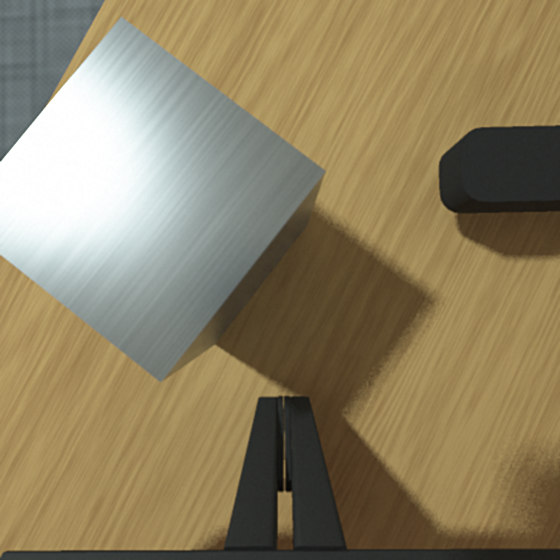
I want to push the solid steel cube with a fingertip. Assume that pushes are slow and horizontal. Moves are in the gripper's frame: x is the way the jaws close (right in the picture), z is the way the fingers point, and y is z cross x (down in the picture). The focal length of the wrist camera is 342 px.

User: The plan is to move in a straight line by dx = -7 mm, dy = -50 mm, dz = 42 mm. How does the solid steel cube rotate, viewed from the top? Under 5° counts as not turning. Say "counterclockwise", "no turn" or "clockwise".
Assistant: counterclockwise

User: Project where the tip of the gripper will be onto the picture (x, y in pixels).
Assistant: (262, 210)

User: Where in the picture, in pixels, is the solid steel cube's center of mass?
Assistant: (180, 223)

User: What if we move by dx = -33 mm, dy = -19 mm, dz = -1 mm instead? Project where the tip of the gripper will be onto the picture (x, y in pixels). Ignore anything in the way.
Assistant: (172, 370)

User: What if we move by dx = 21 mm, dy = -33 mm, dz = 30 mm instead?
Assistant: (343, 268)

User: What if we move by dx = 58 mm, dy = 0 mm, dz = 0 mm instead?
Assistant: (458, 400)
